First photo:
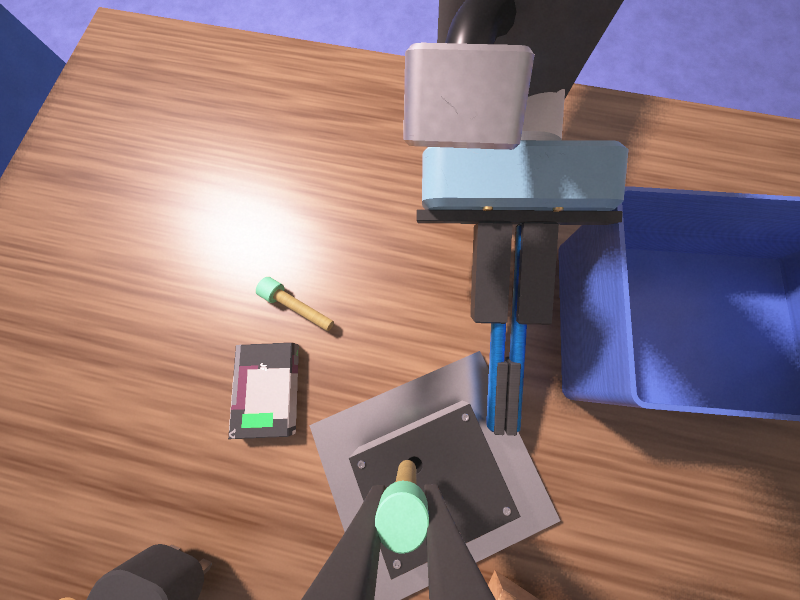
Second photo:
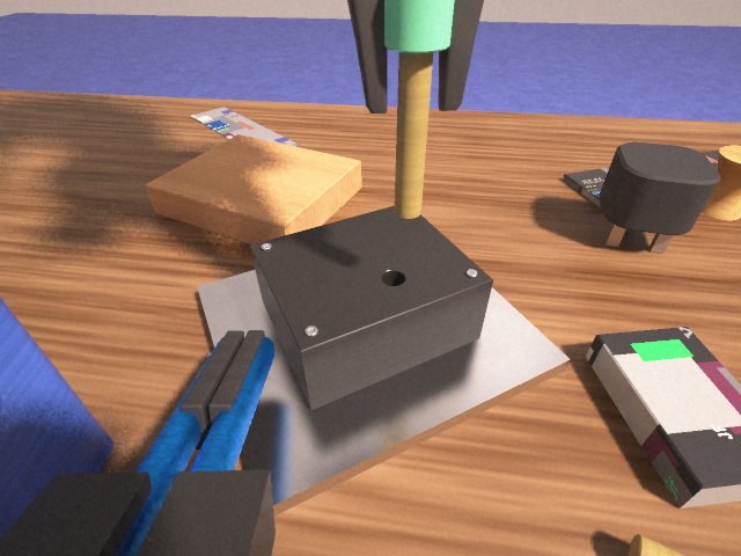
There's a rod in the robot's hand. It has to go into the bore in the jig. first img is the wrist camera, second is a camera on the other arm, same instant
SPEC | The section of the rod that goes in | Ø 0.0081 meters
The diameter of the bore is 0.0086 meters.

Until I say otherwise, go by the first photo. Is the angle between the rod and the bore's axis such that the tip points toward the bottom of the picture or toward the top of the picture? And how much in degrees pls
0°
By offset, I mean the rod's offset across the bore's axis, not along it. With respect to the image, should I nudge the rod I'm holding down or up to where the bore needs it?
down
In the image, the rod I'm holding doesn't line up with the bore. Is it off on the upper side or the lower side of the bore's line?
upper
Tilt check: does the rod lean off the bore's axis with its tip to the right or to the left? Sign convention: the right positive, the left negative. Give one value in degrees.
0
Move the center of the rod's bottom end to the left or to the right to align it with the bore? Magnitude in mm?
3.1 mm right
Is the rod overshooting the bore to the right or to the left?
left
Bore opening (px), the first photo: [414, 465]
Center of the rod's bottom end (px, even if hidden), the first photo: [407, 469]
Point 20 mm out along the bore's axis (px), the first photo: [414, 475]
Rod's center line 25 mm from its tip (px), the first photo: [405, 486]
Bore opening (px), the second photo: [393, 277]
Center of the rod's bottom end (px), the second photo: [407, 212]
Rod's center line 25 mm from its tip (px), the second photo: [411, 131]
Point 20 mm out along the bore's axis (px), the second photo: [394, 231]
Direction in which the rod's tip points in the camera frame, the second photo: [0.01, 0.77, 0.64]
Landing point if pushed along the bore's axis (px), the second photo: [403, 286]
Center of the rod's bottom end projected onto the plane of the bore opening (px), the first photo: [408, 455]
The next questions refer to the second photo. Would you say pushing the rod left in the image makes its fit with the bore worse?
No
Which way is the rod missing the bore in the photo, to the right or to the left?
It's missing it to the right.
